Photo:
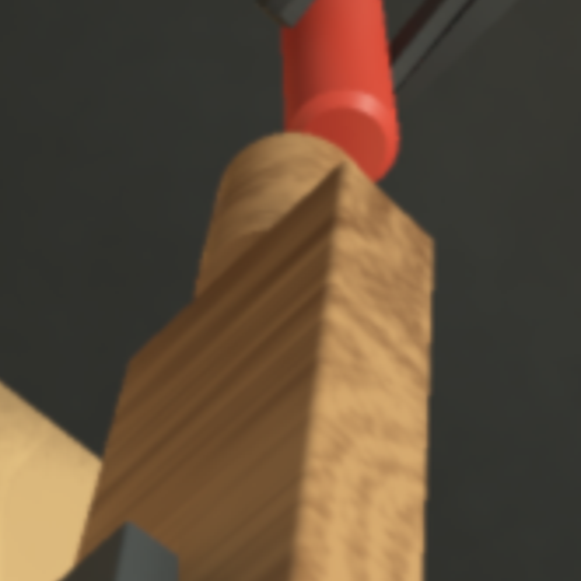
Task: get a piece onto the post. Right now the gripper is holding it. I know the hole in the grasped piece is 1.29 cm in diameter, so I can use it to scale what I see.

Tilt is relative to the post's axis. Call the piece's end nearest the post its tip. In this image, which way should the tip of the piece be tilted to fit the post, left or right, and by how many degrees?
Left, 5 degrees
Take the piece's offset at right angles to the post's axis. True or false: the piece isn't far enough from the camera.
False
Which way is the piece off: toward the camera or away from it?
Away from the camera, 3.1 mm.
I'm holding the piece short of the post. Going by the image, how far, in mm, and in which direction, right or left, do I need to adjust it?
5.8 mm, right
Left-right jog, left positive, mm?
-5.8 mm
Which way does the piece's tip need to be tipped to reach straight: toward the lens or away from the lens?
Toward the lens, by 5°.
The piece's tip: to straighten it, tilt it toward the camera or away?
Toward, by 5°.
